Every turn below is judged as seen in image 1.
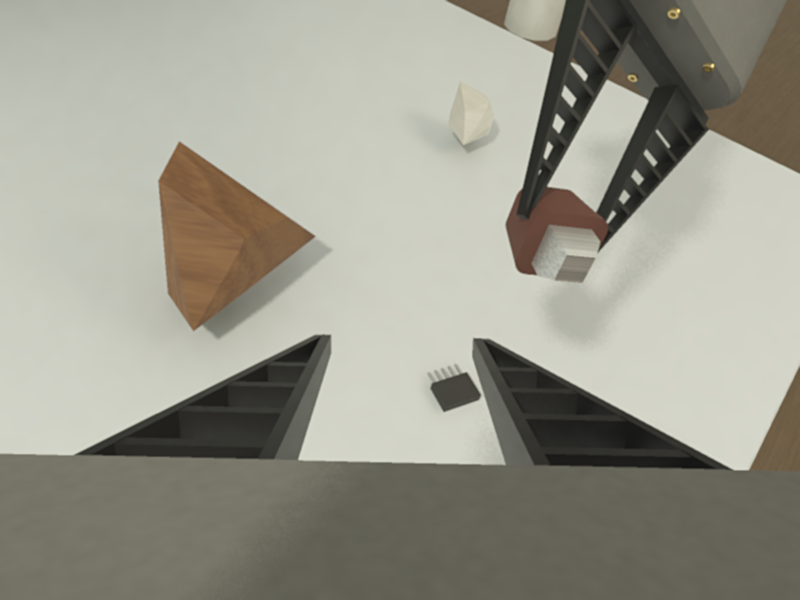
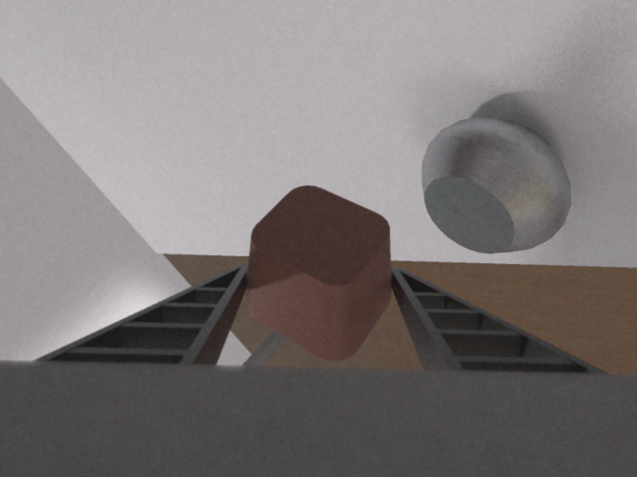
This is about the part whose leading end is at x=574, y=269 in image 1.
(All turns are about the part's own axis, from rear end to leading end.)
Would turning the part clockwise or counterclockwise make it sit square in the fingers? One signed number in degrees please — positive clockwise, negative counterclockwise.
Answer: 32
